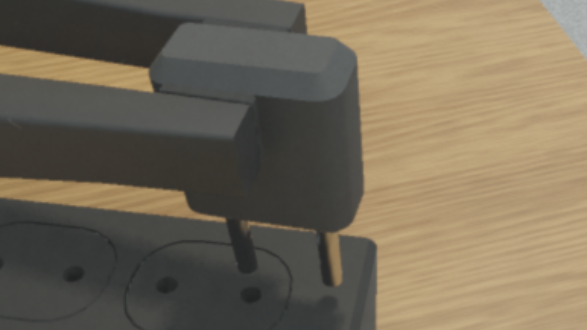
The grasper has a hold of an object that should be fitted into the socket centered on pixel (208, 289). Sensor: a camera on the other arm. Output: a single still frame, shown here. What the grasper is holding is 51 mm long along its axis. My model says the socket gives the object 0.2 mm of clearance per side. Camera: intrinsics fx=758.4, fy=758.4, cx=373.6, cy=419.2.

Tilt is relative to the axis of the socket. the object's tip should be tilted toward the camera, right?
no

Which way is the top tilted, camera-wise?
Away from the camera.

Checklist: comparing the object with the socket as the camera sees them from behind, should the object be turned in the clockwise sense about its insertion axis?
No

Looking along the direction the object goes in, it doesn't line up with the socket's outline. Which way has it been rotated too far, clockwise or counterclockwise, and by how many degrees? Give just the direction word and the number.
clockwise 4.7

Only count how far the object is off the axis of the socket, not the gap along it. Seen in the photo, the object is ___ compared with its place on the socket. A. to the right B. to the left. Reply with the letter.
A

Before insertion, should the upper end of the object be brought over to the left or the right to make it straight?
right
